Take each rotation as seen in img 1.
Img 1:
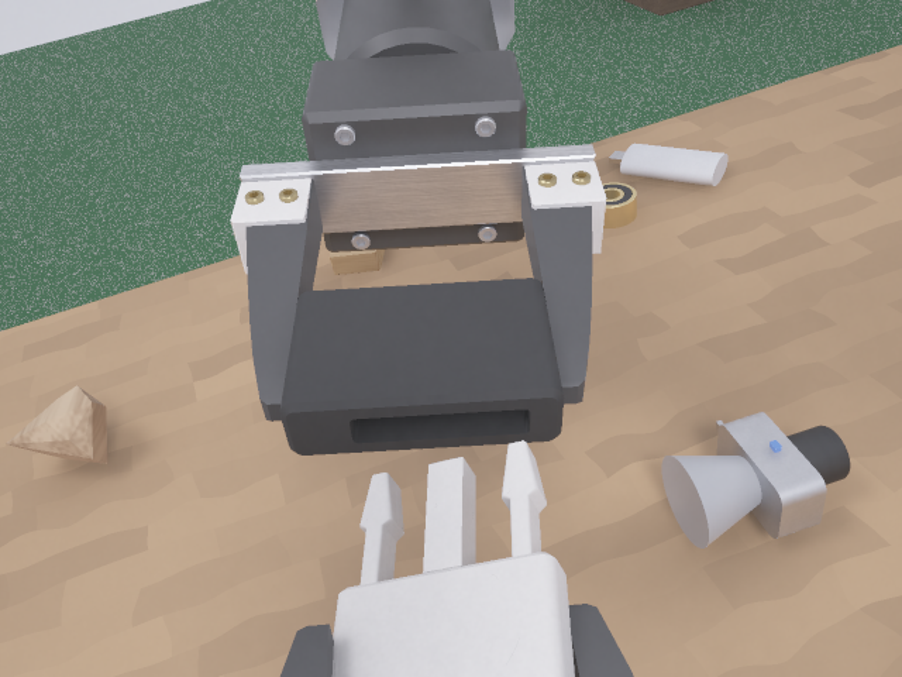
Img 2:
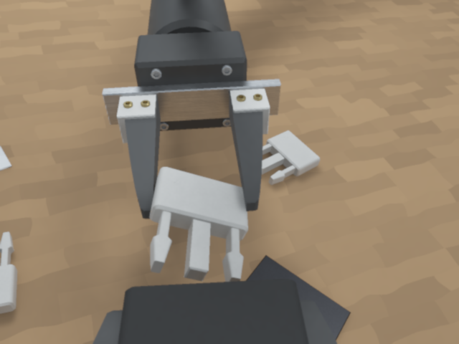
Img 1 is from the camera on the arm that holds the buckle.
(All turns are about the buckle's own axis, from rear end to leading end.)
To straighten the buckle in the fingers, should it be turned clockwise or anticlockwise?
clockwise
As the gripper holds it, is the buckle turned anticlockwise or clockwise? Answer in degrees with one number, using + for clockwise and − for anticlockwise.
-21
